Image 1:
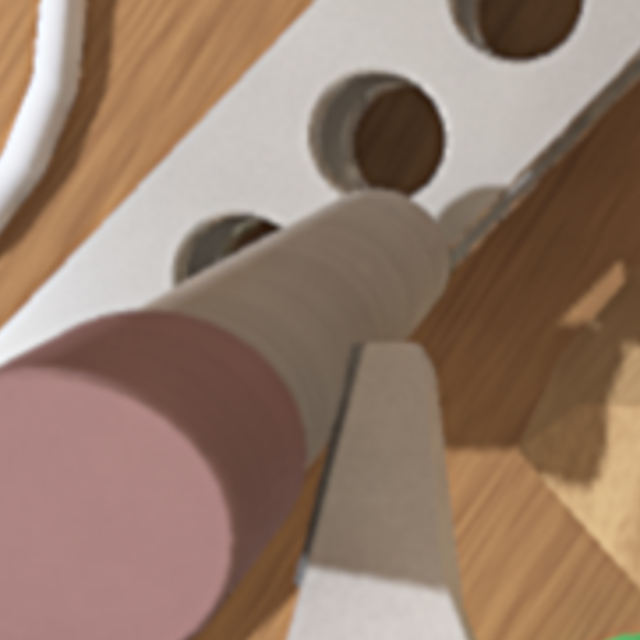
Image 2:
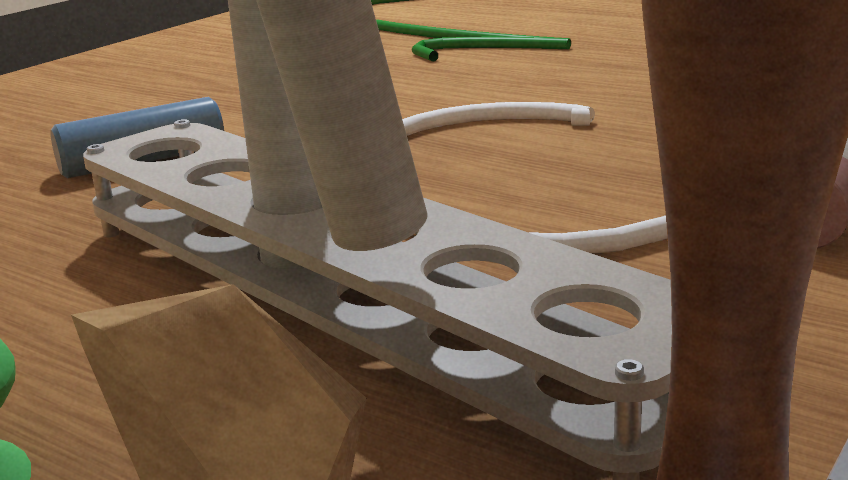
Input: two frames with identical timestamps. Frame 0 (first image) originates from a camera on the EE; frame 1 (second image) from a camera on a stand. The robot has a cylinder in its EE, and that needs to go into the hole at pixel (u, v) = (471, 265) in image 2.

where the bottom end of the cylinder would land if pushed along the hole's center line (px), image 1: x=402, y=257
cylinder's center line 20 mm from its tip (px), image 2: x=355, y=143
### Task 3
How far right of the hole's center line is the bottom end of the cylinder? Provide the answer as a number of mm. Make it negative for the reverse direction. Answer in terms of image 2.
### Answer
-20
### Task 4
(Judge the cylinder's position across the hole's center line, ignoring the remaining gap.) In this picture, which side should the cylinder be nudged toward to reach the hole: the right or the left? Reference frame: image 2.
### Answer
It should be nudged toward the right.
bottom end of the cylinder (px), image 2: x=379, y=224
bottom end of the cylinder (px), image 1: x=378, y=258
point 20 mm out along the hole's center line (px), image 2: x=468, y=182
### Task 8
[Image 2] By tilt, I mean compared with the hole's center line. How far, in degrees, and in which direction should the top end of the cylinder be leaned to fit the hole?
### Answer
10.5° to the right
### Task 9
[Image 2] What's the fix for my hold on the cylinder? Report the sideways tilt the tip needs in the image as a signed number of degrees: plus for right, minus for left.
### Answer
-10.5°
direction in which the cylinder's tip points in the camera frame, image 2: [0.23, 0.85, 0.47]
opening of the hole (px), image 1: x=379, y=137
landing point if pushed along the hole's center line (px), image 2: x=383, y=274
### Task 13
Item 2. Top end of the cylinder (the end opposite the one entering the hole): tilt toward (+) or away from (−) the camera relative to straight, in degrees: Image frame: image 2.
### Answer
4.8°
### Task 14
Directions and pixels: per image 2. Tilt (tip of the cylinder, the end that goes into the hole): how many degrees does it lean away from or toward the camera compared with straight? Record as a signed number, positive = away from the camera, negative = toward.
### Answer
4.8°
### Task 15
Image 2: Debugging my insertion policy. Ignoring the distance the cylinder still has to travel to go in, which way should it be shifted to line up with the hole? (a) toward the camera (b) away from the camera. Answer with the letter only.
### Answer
b
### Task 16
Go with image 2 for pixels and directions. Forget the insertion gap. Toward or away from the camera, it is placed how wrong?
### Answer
Too much toward the camera
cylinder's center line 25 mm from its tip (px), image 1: x=338, y=293
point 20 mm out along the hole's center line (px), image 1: x=335, y=124
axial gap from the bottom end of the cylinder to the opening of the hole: 12 mm
